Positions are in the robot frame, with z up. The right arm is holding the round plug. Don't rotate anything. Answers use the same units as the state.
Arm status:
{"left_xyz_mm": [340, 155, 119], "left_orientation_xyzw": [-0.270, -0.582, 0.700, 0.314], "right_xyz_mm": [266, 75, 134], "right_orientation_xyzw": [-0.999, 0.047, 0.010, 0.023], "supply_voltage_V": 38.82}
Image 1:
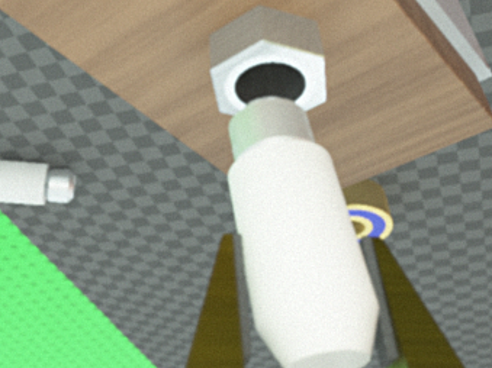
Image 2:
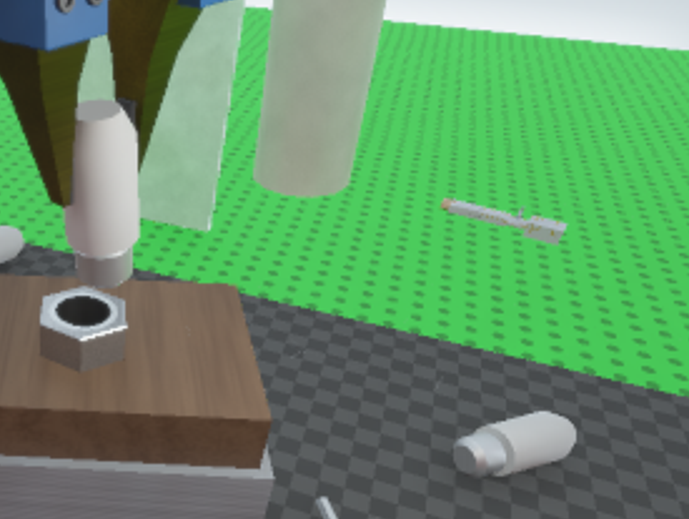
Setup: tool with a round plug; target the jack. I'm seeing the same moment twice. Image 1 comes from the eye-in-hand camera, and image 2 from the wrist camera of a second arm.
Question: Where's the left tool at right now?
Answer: [340, 155, 119]
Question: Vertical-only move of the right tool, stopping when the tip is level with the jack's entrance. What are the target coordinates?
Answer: [266, 75, 121]
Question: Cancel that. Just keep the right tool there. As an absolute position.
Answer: [266, 75, 134]
